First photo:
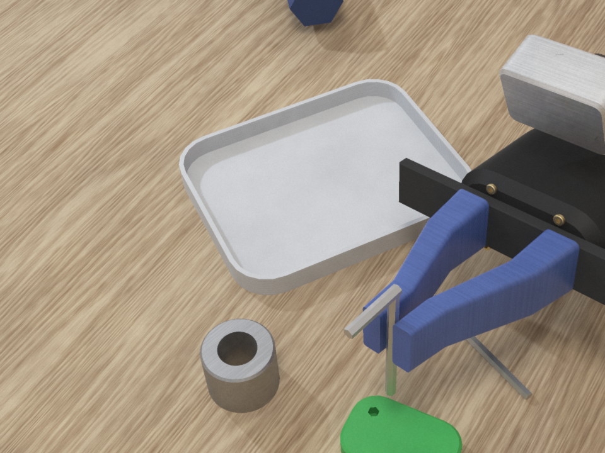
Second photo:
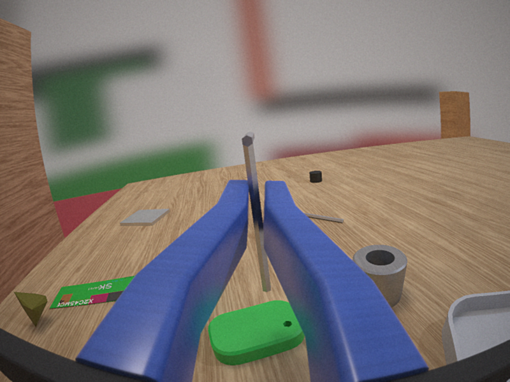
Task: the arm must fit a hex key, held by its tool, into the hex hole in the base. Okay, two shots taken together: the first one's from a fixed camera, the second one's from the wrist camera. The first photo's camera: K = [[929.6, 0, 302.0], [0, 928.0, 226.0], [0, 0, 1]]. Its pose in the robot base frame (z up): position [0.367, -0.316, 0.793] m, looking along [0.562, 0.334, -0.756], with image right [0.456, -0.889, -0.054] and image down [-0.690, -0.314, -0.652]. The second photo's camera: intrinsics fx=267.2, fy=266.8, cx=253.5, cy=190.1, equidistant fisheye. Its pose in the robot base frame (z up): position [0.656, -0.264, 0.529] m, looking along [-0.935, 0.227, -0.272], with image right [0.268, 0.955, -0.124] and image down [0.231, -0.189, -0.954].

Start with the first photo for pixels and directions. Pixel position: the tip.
(390, 392)
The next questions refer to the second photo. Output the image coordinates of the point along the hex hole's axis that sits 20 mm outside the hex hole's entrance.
(285, 295)
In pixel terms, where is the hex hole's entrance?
(287, 323)
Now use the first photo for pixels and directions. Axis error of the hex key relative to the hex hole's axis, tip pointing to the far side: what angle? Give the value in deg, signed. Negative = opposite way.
0
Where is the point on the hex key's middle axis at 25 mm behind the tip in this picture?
(391, 359)
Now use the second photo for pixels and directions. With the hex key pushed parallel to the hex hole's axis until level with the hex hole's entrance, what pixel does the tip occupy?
(271, 326)
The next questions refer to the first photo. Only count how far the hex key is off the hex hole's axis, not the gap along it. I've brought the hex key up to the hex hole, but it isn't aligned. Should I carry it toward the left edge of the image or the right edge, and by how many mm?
The left edge, 7 mm
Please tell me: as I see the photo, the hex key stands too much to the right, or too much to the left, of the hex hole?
Too much to the right
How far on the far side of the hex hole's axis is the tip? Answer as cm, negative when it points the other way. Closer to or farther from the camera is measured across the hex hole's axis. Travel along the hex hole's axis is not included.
-0.5
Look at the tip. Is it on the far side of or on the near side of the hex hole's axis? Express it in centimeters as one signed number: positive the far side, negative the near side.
-0.5
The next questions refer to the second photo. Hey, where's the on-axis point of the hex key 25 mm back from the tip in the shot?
(261, 244)
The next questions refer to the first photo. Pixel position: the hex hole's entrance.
(373, 411)
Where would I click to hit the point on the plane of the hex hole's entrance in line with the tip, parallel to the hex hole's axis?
(389, 421)
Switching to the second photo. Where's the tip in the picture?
(266, 289)
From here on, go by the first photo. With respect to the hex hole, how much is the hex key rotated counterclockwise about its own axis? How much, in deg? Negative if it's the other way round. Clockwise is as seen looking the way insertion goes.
-17
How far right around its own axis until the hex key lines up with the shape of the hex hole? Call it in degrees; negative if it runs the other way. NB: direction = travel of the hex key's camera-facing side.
17
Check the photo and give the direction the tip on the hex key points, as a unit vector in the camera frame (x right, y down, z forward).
[0.05, 0.65, 0.76]
